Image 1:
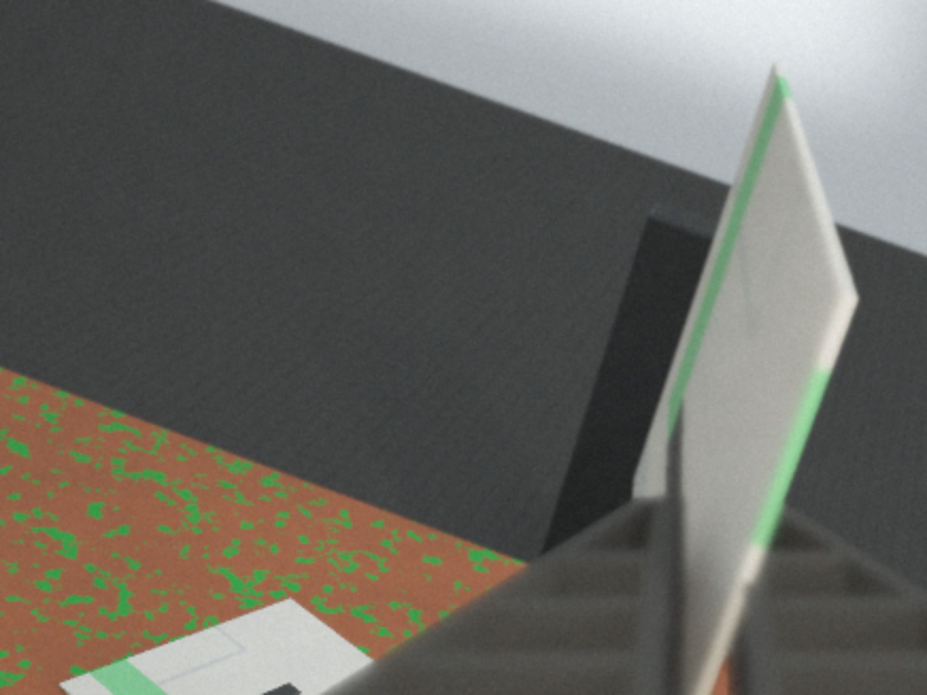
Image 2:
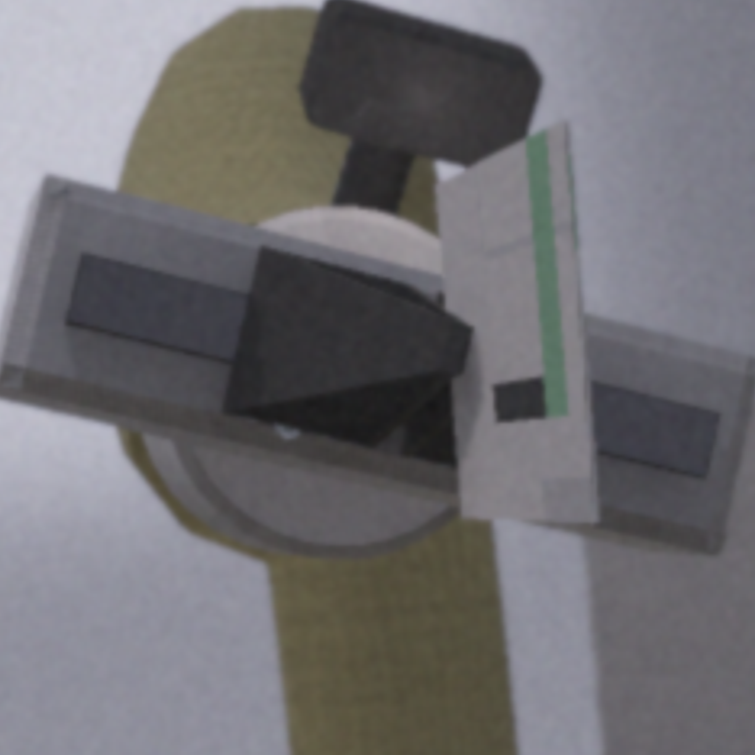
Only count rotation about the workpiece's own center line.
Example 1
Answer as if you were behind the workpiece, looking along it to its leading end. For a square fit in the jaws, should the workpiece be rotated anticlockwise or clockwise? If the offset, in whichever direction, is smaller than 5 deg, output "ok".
Anticlockwise
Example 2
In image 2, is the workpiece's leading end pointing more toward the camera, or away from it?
Toward
